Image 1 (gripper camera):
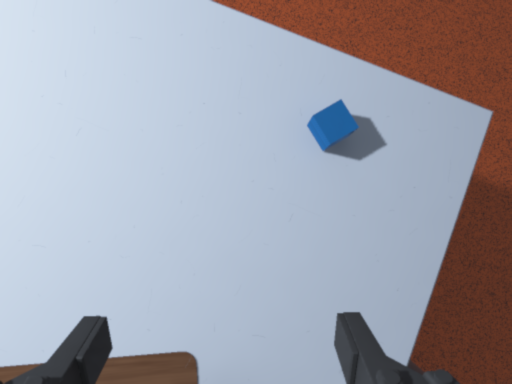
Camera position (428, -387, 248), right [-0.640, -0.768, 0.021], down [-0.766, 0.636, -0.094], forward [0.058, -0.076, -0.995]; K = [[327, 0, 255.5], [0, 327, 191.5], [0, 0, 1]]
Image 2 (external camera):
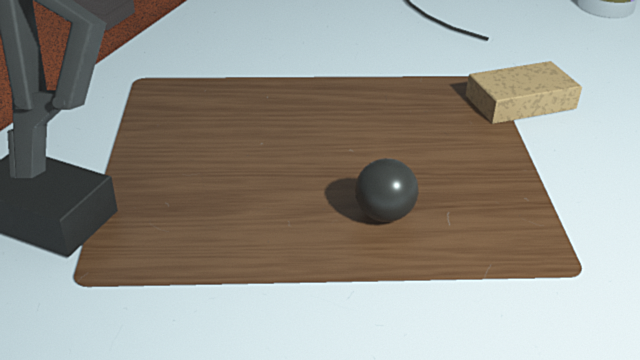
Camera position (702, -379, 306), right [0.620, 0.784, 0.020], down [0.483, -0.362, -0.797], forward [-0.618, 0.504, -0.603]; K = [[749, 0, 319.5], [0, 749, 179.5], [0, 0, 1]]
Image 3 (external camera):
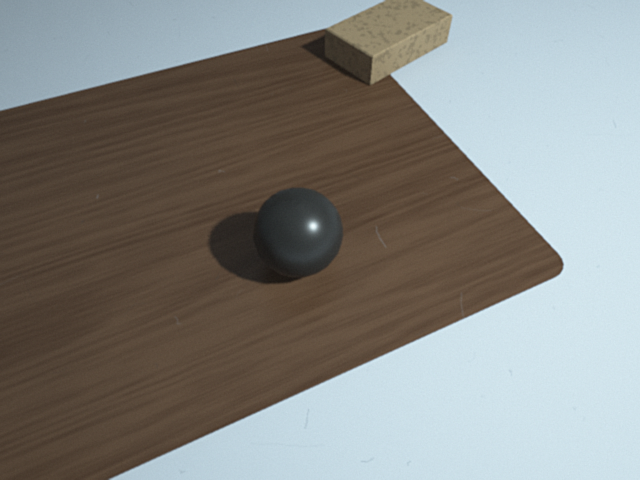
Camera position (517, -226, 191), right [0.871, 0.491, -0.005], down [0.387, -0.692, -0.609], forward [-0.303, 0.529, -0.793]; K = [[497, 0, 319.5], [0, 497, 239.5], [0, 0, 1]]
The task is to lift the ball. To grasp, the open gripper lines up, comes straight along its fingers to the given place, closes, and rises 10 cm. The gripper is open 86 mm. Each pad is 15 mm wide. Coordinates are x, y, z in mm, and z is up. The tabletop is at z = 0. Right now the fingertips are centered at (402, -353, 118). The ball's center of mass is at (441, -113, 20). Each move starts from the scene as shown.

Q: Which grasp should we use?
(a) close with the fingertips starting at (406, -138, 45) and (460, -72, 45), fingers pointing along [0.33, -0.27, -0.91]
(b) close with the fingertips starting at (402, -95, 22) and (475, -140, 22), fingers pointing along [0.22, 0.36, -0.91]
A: (b)

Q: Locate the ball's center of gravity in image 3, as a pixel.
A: (298, 232)

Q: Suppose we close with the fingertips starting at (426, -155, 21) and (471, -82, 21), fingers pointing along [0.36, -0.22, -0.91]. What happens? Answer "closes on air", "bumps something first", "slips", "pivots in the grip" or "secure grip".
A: secure grip
